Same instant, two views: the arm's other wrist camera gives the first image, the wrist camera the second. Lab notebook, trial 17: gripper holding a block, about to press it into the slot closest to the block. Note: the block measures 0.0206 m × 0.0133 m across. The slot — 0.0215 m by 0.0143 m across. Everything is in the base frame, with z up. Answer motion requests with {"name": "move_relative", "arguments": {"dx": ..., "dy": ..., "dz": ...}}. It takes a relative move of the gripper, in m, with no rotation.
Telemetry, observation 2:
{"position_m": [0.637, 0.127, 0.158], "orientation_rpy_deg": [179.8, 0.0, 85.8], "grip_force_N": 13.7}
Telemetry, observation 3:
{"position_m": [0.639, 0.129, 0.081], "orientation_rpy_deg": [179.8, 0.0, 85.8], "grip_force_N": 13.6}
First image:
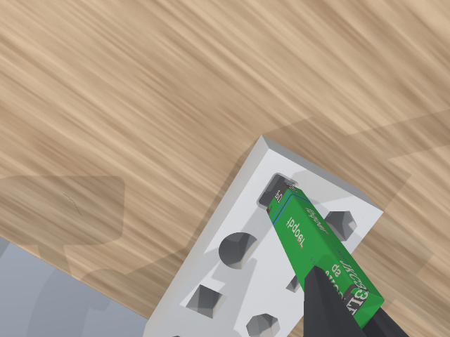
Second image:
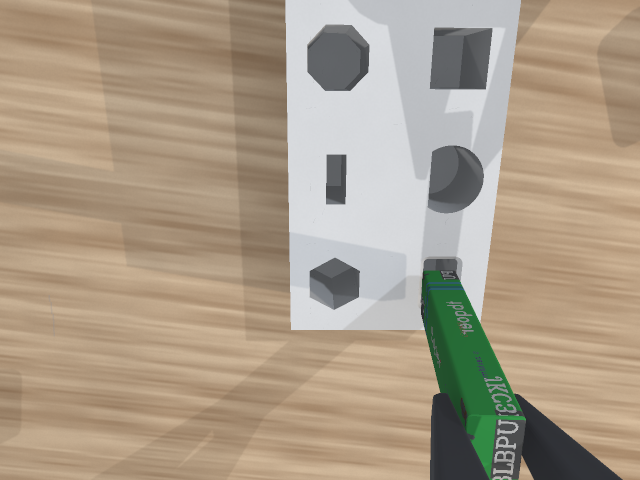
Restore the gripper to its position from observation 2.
{"name": "move_relative", "arguments": {"dx": -0.002, "dy": -0.002, "dz": 0.077}}
